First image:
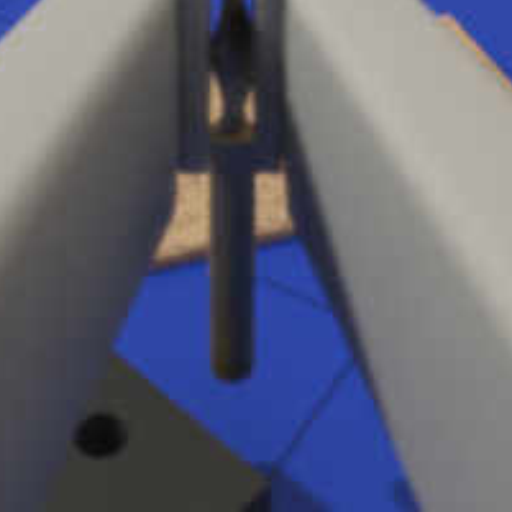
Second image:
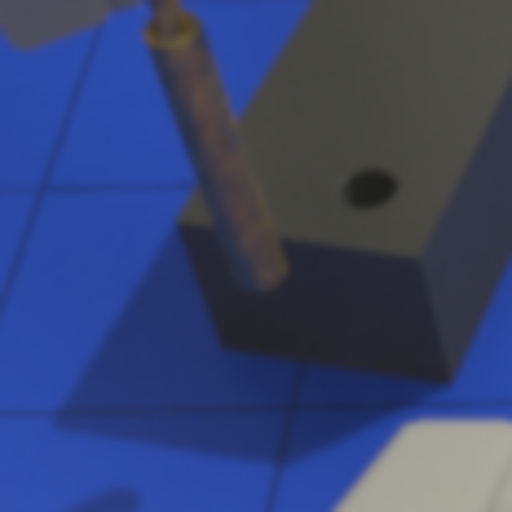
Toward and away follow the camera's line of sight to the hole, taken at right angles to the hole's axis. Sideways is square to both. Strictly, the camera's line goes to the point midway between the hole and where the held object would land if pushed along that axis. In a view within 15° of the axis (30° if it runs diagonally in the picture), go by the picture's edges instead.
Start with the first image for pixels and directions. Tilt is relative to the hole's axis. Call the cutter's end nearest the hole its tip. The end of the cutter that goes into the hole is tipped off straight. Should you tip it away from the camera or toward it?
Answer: away
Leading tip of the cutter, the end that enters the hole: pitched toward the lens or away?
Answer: Toward the lens
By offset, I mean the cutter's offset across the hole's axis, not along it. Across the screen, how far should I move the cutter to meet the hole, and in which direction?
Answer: 14 mm to the left
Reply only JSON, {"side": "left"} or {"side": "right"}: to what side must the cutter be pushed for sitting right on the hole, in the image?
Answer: {"side": "left"}
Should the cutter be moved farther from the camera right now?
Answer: No
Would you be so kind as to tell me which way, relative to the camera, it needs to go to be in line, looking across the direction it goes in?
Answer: Toward the camera
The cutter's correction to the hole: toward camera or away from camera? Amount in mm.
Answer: Toward camera, 6 mm.
